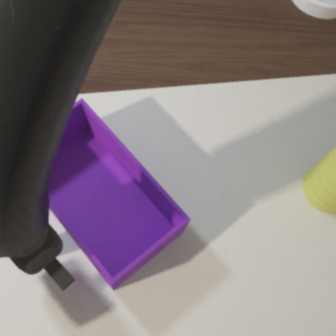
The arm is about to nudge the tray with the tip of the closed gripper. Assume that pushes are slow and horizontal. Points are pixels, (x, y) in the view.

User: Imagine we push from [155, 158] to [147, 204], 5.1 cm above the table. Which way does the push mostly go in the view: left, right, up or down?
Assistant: down

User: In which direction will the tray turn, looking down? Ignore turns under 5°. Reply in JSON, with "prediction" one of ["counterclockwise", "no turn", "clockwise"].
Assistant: {"prediction": "clockwise"}
